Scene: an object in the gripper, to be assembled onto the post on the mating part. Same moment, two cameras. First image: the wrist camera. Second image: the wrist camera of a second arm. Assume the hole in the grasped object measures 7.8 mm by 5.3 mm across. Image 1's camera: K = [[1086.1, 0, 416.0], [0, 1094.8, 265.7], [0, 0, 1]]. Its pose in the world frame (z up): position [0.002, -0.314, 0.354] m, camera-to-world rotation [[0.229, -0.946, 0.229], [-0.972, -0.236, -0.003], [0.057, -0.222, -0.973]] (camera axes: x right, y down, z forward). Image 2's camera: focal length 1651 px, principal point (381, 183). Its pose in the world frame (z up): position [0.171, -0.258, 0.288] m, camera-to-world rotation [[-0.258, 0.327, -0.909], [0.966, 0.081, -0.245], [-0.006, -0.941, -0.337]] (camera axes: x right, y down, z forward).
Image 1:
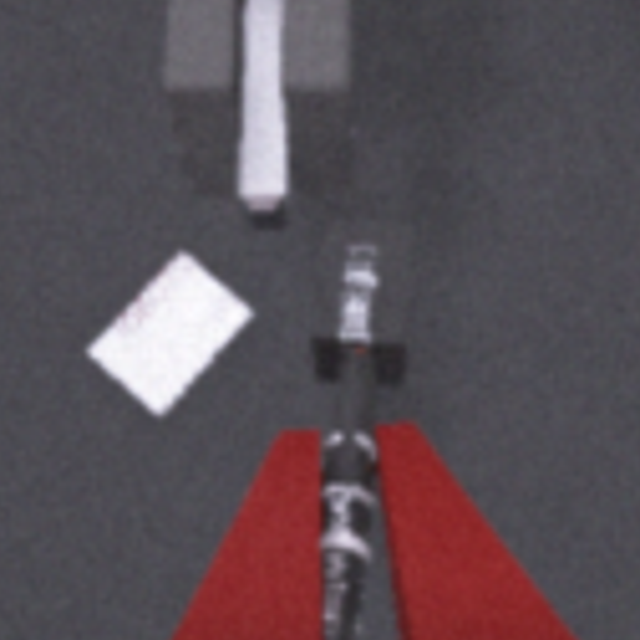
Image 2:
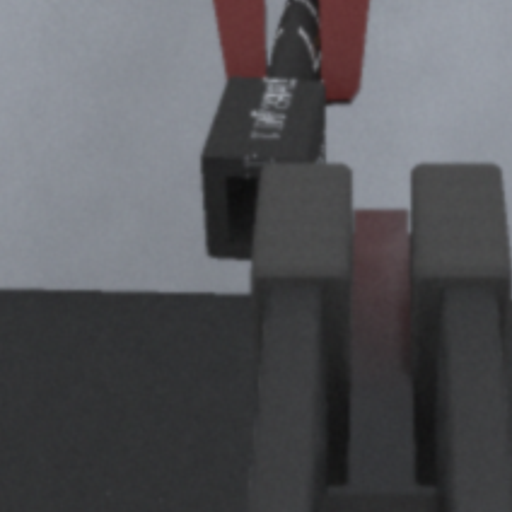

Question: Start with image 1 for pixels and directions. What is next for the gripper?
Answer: Swing the object's tail end 6° to the right, pivoting on its leading end. Shift the object 12.2 mm to the left. Then guide it straight on.
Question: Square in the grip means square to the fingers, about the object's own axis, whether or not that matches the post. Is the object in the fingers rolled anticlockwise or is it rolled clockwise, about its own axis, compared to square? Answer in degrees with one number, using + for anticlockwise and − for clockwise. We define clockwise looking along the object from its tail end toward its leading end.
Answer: 1
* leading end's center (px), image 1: (370, 247)
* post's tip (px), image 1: (264, 219)
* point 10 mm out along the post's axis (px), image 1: (262, 297)
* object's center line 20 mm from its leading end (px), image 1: (354, 413)
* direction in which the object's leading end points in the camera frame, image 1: [0.06, -0.88, 0.46]
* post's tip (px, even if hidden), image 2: (381, 233)
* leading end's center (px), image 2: (254, 211)
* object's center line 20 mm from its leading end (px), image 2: (286, 102)
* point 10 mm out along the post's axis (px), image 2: (381, 174)
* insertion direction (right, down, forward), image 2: [0.00, 0.56, -0.83]
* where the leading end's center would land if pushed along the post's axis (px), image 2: (251, 235)
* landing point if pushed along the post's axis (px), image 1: (369, 218)
